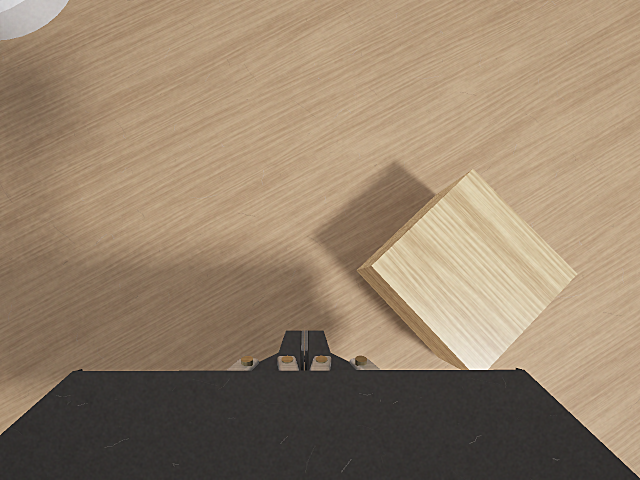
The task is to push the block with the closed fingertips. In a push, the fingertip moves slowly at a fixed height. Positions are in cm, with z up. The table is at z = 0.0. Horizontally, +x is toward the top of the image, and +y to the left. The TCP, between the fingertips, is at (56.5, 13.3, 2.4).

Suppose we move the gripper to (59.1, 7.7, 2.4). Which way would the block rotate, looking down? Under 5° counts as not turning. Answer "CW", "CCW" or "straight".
straight
